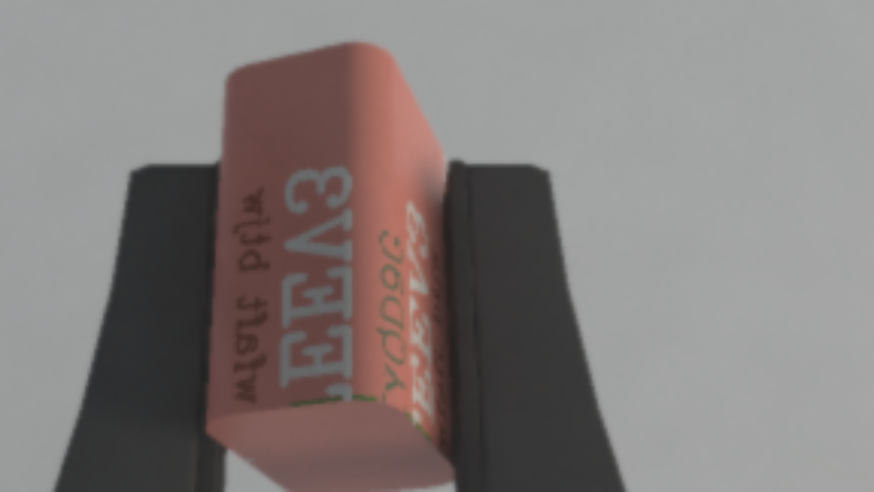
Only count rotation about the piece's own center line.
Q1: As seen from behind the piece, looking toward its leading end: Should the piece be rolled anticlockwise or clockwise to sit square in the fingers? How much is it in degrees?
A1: 19.8 deg clockwise

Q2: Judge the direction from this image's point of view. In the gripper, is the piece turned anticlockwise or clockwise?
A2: Anticlockwise

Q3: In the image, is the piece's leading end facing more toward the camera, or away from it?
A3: Away

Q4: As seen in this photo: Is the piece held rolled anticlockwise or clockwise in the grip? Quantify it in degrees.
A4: 19.8 deg anticlockwise
